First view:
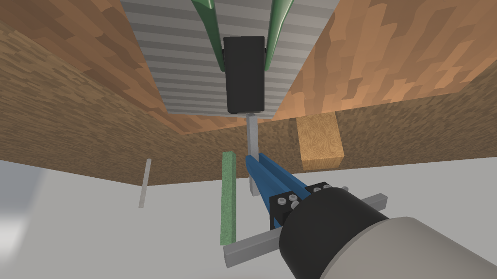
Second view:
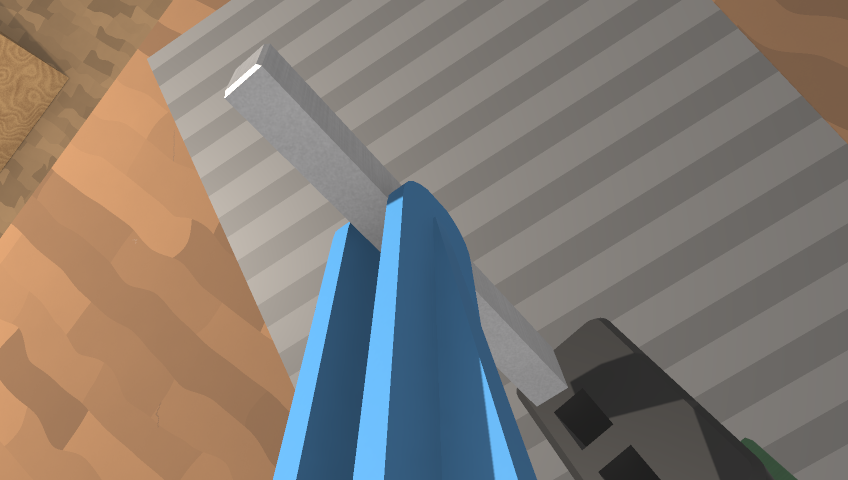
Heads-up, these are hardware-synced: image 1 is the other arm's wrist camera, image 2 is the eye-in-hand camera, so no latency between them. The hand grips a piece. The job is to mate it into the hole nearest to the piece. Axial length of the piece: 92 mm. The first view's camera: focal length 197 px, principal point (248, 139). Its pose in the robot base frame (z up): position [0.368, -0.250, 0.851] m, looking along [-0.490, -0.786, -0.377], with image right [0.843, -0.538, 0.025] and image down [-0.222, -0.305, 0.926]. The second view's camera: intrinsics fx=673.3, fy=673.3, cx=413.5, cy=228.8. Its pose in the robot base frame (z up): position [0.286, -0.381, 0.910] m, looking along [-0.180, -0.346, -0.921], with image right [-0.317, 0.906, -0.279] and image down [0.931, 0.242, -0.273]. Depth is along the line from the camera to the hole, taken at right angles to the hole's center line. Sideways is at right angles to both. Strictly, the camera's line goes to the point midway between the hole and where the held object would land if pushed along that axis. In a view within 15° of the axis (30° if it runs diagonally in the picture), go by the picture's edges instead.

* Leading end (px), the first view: (251, 114)
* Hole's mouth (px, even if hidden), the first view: (251, 106)
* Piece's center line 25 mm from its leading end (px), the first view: (252, 138)
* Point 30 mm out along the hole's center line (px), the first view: (251, 136)
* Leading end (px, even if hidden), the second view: (546, 378)
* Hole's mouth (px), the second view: (582, 418)
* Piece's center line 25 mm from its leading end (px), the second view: (481, 310)
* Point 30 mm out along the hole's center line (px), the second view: (508, 336)
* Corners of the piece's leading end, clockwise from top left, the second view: (528, 368), (552, 353), (566, 388), (540, 404)
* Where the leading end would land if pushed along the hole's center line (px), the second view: (567, 401)
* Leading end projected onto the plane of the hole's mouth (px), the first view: (251, 105)

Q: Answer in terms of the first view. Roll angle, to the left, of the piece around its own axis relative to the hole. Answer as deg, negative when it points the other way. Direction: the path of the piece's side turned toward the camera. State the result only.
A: -13

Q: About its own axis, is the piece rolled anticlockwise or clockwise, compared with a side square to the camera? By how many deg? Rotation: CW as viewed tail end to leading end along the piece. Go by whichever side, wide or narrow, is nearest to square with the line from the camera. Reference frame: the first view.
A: Hard to tell from this view: probably between 25° clockwise and 12° anticlockwise. I'd look again from closer, or from another side.

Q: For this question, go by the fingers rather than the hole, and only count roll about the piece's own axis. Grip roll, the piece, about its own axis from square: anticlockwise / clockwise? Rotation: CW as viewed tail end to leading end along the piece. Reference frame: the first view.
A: Anticlockwise

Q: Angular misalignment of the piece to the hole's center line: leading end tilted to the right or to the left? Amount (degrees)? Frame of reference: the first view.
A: 1° left

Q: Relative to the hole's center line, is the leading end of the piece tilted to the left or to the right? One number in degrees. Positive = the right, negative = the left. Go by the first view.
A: -1

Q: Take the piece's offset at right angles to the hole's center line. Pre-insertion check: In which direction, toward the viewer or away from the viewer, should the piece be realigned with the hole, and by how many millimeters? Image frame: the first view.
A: Toward the viewer, 6.5 mm

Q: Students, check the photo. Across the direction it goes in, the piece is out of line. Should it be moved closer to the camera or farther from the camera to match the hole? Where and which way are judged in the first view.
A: Closer
